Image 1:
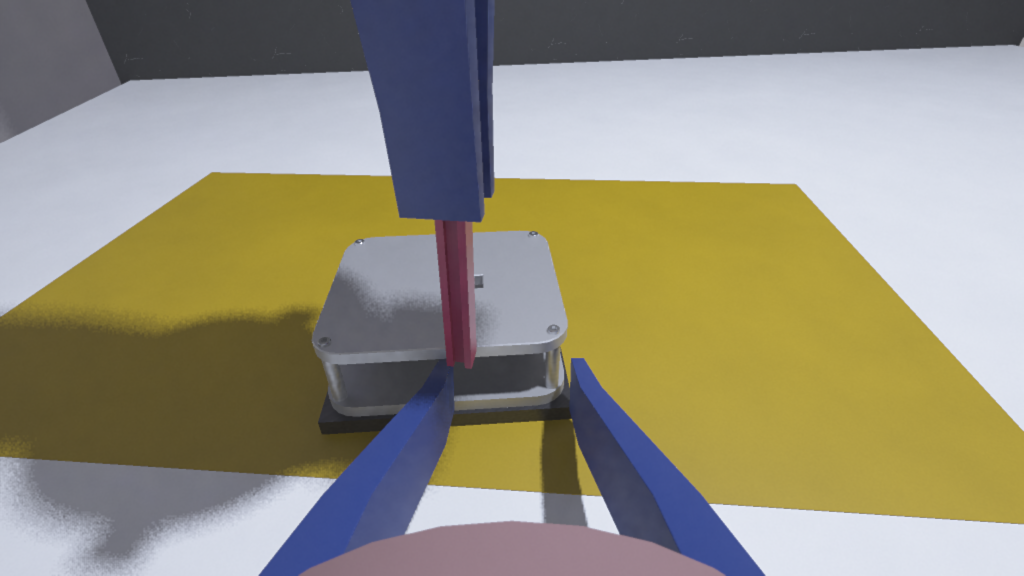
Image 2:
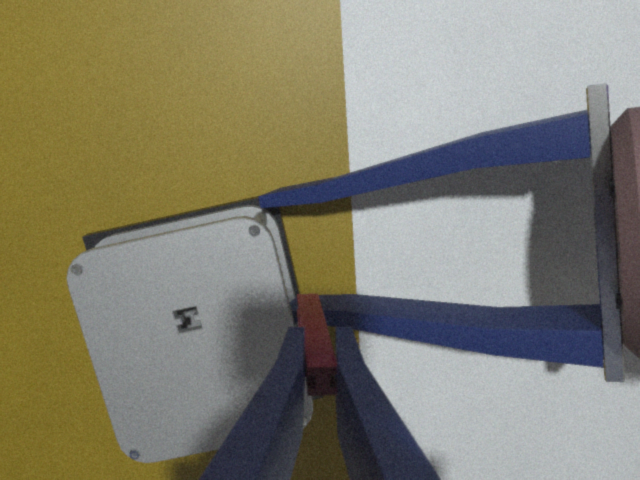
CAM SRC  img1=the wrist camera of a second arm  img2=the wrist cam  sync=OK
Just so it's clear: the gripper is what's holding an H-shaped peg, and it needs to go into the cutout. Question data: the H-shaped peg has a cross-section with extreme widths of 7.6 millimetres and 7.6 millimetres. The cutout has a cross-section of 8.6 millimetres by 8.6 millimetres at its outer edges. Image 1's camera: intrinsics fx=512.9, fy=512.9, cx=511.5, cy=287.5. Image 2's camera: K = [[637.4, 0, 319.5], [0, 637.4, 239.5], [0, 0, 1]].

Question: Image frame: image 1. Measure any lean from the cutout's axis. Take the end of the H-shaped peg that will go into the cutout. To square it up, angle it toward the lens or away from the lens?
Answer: Toward the lens
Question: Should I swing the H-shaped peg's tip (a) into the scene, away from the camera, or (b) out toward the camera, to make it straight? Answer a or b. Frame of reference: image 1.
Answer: b
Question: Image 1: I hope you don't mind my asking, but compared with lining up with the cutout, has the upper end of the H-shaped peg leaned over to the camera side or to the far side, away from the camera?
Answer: Camera side
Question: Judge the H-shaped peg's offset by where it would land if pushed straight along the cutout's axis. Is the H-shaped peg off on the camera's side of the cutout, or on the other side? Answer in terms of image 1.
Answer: the camera's side
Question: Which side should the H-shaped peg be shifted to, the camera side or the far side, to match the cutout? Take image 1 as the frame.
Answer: The far side, 44.1 mm.
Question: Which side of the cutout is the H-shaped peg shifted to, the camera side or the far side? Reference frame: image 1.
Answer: The camera side, 44.1 mm.
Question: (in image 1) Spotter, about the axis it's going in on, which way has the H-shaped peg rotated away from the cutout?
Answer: Clockwise
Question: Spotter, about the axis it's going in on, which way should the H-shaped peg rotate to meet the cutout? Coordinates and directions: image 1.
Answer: Counterclockwise
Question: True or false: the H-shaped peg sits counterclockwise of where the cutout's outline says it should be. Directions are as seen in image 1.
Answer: False.
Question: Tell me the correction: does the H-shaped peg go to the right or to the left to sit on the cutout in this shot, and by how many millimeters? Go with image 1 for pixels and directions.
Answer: To the right, 5.2 millimeters
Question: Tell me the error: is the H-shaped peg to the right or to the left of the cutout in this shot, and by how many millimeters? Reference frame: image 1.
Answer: To the left, 5.2 millimeters
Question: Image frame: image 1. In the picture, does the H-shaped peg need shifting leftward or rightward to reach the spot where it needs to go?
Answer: It needs shifting rightward.
